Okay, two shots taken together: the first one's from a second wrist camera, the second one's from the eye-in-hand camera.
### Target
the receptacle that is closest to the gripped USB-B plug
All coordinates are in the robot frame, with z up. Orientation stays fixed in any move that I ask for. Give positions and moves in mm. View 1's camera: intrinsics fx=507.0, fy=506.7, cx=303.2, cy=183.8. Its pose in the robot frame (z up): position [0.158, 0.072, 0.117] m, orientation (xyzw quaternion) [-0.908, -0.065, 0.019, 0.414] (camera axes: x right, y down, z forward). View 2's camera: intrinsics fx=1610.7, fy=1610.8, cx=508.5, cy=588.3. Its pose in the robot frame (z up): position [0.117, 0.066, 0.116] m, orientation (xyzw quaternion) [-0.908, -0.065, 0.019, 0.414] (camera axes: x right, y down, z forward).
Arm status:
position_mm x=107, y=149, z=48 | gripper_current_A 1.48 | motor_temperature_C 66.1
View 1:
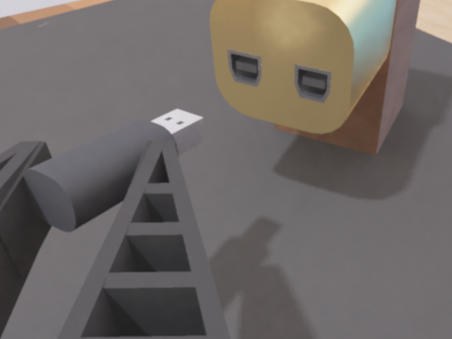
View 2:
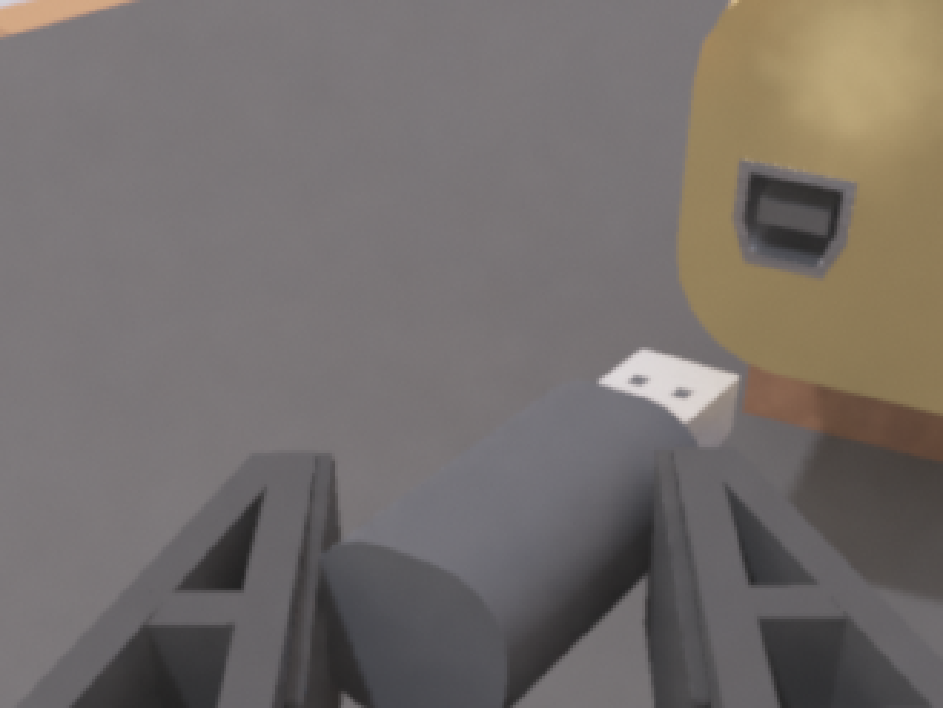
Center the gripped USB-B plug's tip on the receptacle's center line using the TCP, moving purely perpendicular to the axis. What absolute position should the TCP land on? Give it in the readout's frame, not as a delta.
x=107, y=149, z=50

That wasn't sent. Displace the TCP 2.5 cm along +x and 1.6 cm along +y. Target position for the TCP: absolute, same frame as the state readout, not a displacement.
x=132, y=165, z=48
